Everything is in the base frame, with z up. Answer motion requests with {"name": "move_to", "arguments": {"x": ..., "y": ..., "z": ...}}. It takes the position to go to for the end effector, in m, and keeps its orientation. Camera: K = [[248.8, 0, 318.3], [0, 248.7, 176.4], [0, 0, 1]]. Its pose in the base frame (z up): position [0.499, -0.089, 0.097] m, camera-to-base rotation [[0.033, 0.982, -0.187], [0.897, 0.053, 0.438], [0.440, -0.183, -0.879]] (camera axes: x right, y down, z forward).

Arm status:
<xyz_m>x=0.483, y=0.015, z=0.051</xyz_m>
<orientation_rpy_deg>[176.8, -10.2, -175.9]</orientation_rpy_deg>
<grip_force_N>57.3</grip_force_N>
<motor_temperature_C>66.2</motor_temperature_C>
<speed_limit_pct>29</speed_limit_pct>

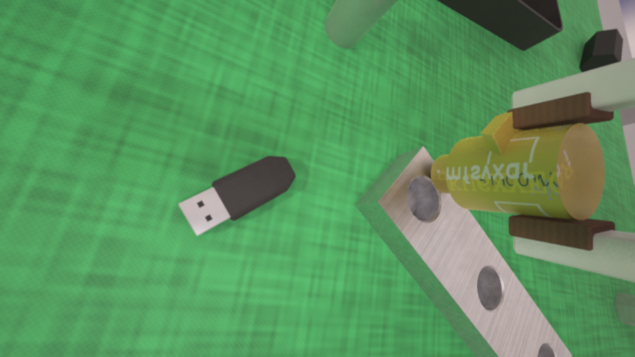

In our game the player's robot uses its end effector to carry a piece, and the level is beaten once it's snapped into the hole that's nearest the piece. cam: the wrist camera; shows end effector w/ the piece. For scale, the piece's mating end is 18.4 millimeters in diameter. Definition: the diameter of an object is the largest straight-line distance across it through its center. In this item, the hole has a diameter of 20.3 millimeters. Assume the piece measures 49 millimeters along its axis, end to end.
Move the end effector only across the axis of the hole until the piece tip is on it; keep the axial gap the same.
{"name": "move_to", "arguments": {"x": 0.495, "y": 0.002, "z": 0.051}}
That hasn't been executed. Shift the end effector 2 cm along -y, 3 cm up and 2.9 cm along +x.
{"name": "move_to", "arguments": {"x": 0.512, "y": -0.005, "z": 0.081}}
